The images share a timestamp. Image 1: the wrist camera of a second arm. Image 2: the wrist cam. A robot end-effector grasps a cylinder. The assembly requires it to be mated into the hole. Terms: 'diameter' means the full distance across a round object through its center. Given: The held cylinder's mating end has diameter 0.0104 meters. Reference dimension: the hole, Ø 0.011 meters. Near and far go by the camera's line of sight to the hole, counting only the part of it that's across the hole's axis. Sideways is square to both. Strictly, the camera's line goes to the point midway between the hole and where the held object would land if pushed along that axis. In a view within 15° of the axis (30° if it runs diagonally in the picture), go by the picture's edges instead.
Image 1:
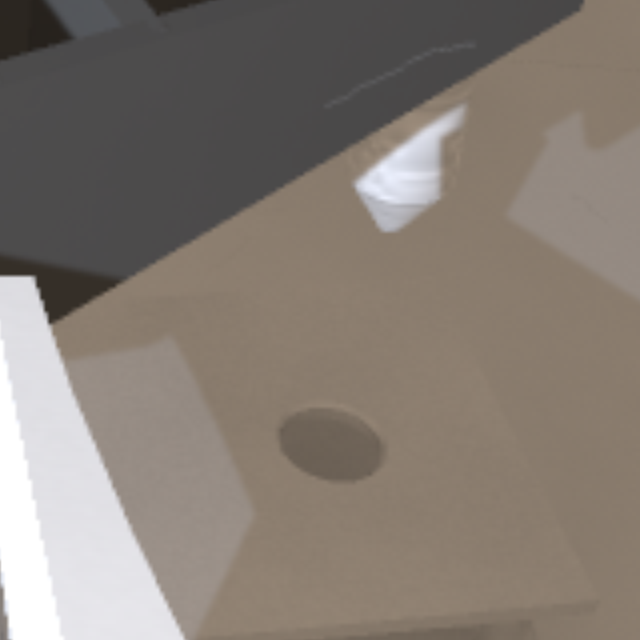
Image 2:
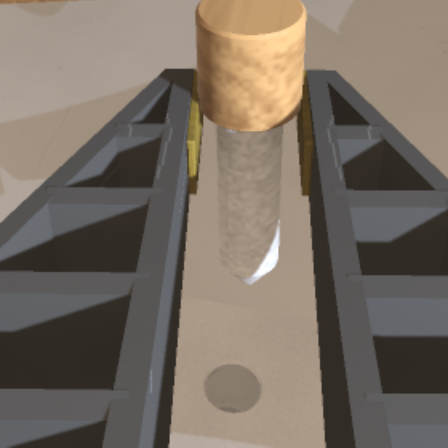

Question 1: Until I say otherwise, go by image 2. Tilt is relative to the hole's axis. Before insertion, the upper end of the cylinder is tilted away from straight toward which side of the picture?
Left
